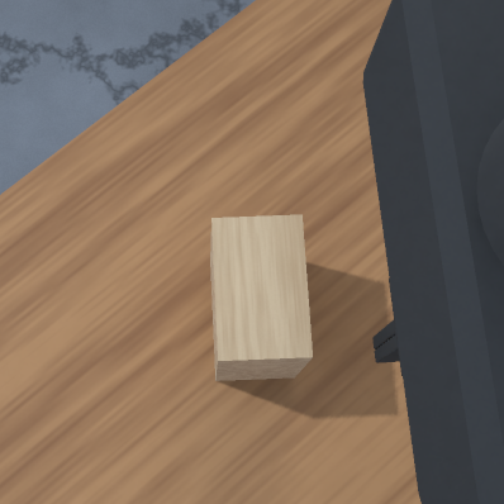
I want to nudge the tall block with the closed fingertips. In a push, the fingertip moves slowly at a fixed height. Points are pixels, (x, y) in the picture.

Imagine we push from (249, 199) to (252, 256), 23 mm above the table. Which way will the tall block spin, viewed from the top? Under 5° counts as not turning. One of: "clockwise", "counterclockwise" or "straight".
straight
